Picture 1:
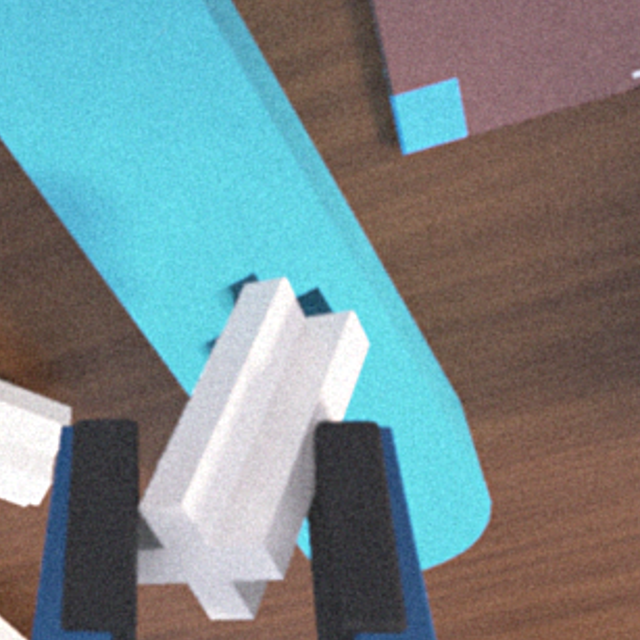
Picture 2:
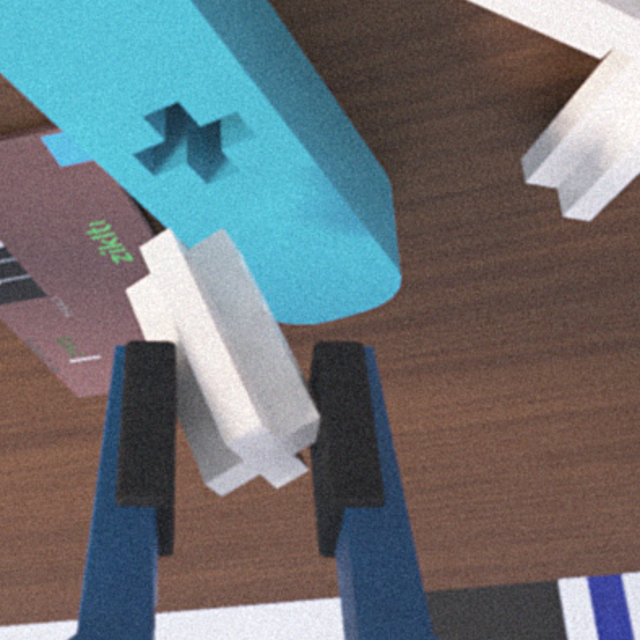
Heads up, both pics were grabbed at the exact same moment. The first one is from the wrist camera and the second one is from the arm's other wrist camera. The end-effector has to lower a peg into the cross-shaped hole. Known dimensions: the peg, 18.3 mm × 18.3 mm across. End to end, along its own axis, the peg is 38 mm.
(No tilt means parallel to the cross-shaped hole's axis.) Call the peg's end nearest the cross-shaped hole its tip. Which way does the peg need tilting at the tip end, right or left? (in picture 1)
Left

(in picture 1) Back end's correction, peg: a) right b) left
a

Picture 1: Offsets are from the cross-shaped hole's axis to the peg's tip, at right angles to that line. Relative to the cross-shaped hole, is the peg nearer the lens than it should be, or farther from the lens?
Nearer

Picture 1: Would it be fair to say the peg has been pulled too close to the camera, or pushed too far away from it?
pulled

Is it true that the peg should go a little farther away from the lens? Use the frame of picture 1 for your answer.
Yes

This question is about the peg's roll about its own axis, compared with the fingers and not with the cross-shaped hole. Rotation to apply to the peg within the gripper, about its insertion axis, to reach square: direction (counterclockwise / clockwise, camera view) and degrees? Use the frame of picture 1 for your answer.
clockwise, 28°

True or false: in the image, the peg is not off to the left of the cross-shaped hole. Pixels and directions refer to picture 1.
True

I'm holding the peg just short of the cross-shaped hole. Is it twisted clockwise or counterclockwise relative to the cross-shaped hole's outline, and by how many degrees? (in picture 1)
Clockwise, 5 degrees.

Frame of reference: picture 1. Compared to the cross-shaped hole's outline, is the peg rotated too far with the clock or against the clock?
with

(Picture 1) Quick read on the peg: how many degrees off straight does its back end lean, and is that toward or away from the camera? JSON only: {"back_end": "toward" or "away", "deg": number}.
{"back_end": "away", "deg": 6}

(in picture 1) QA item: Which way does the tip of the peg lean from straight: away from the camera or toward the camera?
The tip leans 6° toward the camera.

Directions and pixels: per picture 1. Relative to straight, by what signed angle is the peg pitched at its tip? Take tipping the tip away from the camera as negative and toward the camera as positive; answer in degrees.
+6°
